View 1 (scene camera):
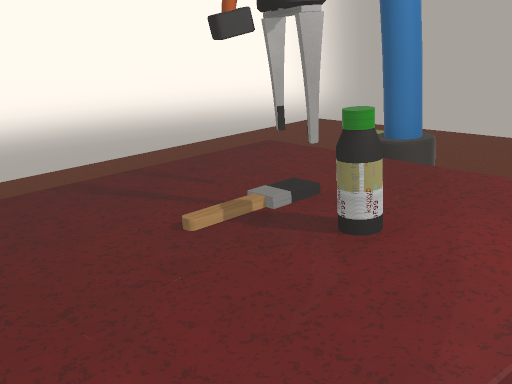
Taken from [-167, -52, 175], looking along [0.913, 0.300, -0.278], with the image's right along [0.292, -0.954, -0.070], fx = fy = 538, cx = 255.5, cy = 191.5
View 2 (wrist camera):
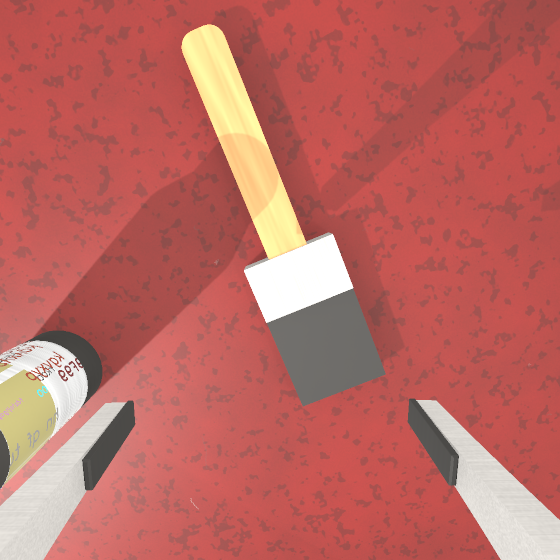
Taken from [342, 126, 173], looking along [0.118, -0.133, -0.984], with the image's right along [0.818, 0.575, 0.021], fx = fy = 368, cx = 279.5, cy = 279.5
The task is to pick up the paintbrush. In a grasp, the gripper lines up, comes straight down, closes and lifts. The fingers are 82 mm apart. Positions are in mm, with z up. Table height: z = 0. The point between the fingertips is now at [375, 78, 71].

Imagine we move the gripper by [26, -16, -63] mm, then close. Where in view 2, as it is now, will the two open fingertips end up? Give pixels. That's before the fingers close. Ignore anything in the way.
[211, 396] and [380, 394]

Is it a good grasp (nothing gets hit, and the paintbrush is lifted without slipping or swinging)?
No.

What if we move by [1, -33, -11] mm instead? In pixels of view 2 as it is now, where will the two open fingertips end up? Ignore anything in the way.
[98, 470] and [339, 467]

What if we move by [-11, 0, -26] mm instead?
[135, 358] and [359, 357]
